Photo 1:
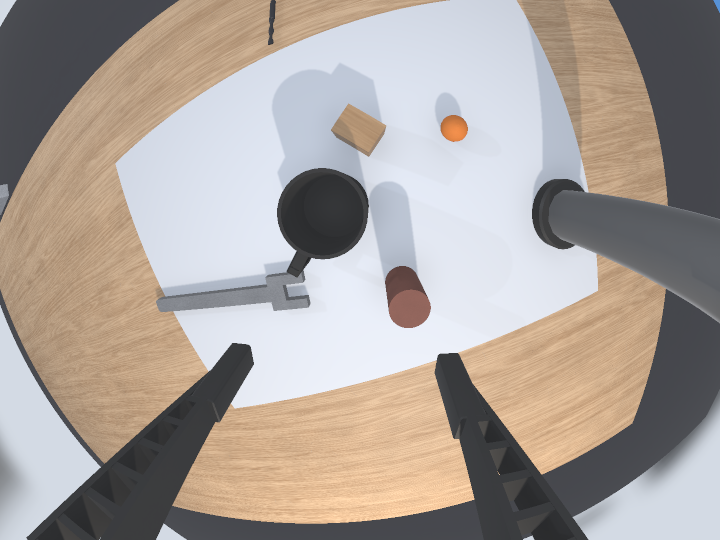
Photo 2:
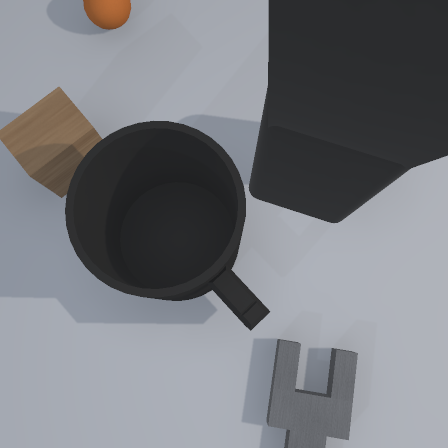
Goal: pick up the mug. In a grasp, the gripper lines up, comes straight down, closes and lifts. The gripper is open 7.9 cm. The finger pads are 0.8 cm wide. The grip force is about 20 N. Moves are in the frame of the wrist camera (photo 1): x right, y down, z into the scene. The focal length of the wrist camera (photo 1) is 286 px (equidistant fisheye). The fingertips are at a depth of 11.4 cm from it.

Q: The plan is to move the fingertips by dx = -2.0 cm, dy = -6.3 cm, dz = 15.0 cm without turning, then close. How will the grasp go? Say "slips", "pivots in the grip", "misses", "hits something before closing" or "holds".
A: holds

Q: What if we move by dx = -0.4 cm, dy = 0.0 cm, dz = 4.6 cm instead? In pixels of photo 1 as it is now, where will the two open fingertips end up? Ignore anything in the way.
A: (274, 333) and (409, 339)

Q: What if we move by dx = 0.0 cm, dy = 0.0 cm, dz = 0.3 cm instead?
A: (255, 353) and (434, 361)

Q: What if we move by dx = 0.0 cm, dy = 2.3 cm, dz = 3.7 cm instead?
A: (278, 374) and (416, 380)

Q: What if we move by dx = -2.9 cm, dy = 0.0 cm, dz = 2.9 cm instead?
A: (223, 336) and (365, 347)

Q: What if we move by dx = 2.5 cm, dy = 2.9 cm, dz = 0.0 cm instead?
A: (310, 417) and (481, 416)

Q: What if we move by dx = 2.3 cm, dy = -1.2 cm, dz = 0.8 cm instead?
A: (305, 326) and (479, 329)

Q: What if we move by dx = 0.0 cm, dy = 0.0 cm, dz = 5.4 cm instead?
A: (283, 330) and (412, 335)

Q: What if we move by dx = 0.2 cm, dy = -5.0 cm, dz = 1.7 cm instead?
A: (267, 242) and (432, 246)
